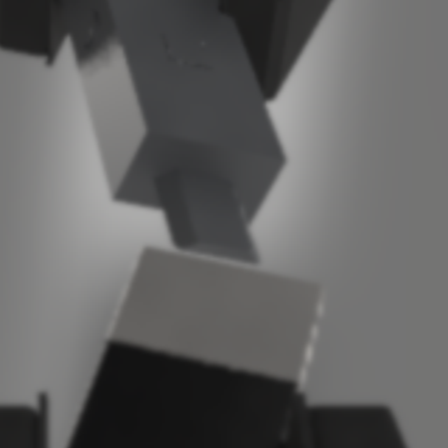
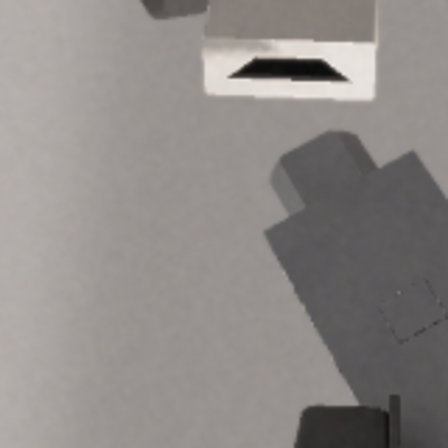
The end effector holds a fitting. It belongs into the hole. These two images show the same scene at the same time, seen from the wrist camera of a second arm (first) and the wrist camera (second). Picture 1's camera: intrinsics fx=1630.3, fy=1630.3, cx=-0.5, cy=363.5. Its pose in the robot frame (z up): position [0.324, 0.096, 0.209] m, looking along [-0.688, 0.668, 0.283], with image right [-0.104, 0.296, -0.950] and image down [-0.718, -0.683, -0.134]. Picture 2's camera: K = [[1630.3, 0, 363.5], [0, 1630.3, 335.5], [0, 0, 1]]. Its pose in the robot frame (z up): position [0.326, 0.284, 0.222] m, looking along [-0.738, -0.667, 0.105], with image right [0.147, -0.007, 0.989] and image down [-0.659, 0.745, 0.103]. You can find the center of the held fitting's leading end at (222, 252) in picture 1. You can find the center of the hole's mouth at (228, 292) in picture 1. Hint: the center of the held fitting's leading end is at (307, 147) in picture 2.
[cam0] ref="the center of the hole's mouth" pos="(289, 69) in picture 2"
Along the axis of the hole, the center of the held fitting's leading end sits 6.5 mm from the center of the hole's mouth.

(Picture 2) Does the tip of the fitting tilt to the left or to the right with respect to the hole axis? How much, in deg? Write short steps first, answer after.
Tip at (307, 147)
20 mm back along its center line: (417, 327)
If it were straight, that would be at (294, 337)
The difference has a component of 122.5 px to the right
At about 14.56 px/mm, that's 122.5 / 14.56 = 8.4 mm
Its back end leans asin(8.4 / 20) = 25° that way, so its tip points to the left
So: Left, 25 degrees

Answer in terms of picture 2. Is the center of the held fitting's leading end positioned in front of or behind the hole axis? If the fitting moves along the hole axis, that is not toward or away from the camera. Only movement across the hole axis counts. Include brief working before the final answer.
Picture 2: tip at (307, 147), hole at (289, 69)
Picture 1: tip at (222, 252), hole at (228, 292)
Let g be the gap along the axis, d the offset away from picture 2's camera, and s the offset to the right in picture 2
s ≈ 1.8 mm
In picture 2 it looks 5.8 mm out along the axis: 0.61 g + 0.8 d - 0.01 s = 5.8
In picture 1 it looks 2.7 mm out along the axis: 0.7 g - 0.7 d - 0.13 s = 2.7
Solving: g = 6.5 mm, d = 2.3 mm
So: Behind

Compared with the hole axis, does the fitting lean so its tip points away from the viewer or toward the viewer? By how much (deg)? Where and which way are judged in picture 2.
0 degrees

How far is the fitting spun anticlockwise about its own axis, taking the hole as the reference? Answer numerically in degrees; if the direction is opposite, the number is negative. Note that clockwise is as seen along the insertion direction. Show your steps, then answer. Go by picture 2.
Across its tip, its midline runs from (270, 167) to (344, 127)
Matched to the hole, that would run from (267, 157) to (345, 137)
So it's rolled about 19° anticlockwise
So: 19
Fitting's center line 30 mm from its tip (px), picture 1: (150, 27)
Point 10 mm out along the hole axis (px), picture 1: (257, 203)
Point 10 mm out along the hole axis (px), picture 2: (282, 151)
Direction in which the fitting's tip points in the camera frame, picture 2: [-0.40, -0.69, 0.60]
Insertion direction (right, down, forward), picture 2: [0.02, -0.72, 0.69]
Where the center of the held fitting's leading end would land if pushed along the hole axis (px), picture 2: (310, 94)
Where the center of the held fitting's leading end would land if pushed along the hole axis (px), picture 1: (202, 310)

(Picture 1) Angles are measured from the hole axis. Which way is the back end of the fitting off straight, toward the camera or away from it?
Away from the camera, by 5°.

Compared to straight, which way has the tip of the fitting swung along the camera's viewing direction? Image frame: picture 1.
Toward the camera
